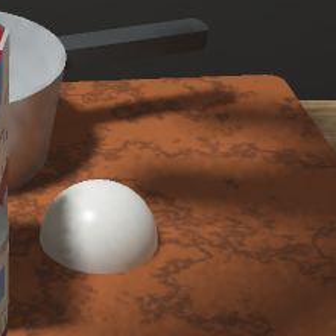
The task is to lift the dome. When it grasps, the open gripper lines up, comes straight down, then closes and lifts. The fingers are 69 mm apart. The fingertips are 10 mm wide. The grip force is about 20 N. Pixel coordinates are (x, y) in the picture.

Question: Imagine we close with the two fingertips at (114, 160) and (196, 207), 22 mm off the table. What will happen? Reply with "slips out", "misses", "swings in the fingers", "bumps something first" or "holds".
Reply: misses
